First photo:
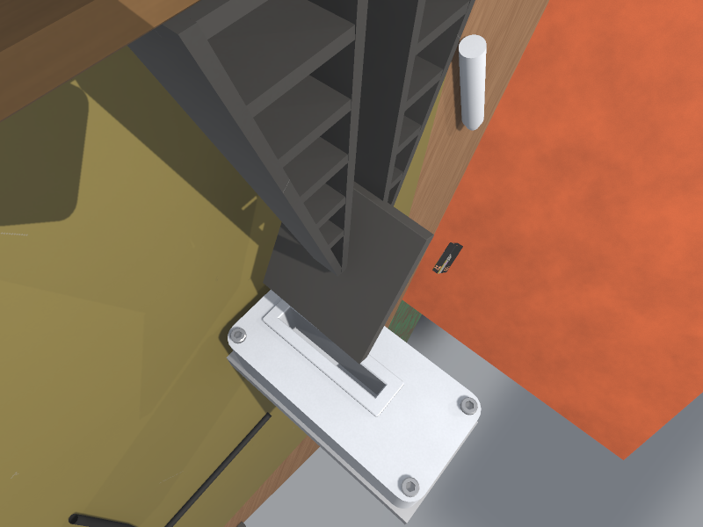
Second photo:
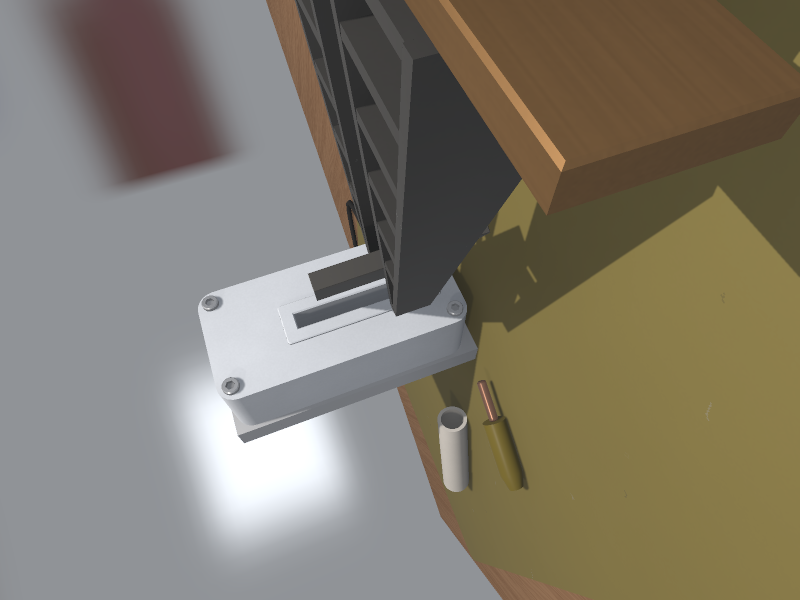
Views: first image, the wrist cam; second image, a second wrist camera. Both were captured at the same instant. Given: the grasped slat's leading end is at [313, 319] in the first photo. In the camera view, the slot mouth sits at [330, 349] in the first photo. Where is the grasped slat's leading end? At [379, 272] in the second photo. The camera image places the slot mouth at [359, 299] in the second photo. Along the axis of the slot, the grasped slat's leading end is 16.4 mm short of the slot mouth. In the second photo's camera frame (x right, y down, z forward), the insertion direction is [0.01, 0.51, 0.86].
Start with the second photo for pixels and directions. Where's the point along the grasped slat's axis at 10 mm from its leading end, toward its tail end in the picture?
[382, 269]
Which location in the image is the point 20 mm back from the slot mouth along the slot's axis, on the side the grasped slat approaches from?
[356, 272]
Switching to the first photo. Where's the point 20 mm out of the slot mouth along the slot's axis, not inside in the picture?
[327, 331]
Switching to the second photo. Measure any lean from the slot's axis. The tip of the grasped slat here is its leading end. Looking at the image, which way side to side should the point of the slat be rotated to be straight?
Right
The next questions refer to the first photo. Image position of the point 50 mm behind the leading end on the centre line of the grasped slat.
[355, 218]
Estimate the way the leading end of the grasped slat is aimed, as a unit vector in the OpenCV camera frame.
[-0.33, 0.74, 0.59]
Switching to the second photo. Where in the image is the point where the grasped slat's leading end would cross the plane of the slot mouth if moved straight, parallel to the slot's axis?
[381, 294]
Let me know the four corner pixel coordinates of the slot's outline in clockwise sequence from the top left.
[293, 313], [417, 272], [424, 285], [298, 328]
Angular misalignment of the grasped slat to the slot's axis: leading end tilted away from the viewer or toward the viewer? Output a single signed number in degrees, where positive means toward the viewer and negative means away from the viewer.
-28
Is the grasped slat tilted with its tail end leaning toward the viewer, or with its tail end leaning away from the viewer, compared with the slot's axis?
toward
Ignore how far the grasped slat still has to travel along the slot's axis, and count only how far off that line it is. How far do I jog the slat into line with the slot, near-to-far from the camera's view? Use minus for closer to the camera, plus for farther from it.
-1.3 mm
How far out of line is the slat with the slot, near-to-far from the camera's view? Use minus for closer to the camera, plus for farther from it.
+1.3 mm
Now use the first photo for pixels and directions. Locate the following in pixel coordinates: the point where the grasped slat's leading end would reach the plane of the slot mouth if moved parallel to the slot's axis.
[316, 335]
